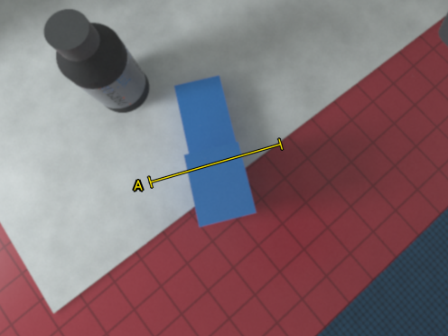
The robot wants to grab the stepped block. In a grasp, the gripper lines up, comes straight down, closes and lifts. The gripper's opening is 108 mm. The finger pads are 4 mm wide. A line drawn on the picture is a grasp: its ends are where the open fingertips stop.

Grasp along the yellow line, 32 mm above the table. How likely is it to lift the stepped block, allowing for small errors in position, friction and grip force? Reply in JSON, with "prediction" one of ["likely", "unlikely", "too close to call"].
{"prediction": "likely"}
